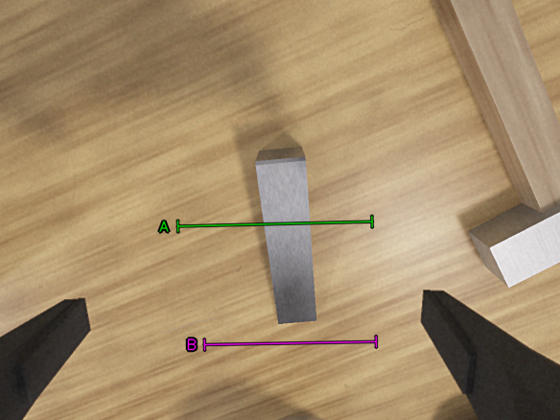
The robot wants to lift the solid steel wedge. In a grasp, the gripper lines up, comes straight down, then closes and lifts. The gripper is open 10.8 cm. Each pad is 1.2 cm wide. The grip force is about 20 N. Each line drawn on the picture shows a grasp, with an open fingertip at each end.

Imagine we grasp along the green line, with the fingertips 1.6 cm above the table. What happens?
It's held firmly, and lifts cleanly.
